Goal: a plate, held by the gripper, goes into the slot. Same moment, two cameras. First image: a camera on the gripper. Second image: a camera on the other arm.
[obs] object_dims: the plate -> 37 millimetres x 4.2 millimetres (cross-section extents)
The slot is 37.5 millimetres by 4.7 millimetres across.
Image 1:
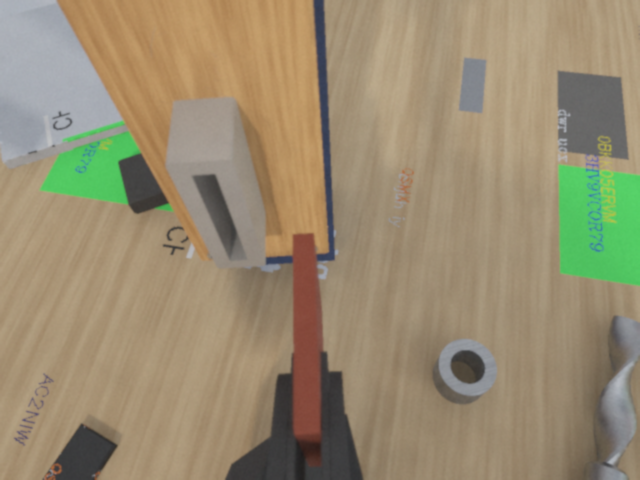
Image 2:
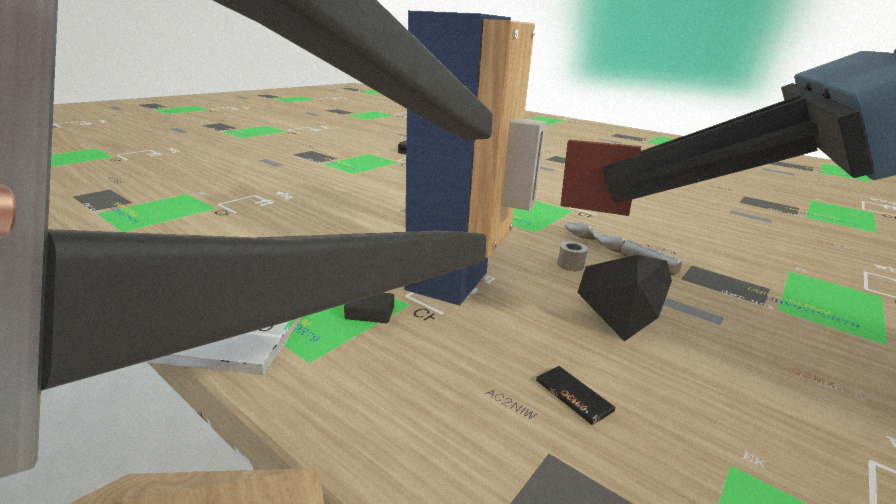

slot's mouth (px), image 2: (537, 167)
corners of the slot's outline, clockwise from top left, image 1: (191, 175), (215, 173), (247, 259), (229, 260)
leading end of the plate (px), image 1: (309, 276)

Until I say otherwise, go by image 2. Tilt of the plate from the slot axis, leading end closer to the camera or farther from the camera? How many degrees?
1° farther

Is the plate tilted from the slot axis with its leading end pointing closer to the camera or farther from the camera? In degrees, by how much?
1° farther
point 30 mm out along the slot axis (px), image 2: (595, 176)

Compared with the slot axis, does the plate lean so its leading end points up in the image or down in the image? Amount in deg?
2° down
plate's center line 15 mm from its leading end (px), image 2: (592, 176)
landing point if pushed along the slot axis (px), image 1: (307, 231)
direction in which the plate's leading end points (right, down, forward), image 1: [-0.03, -0.85, 0.52]
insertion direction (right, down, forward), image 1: [-0.04, -0.88, 0.48]
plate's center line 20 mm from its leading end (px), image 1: (311, 363)

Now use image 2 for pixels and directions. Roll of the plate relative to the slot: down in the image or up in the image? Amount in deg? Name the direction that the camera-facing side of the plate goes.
0°

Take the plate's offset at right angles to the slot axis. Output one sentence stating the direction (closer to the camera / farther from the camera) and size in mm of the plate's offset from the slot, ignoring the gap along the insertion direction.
The plate is 19.5 mm farther from the camera.
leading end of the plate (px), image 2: (564, 173)
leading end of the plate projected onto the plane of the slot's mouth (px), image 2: (544, 170)
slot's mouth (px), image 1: (223, 223)
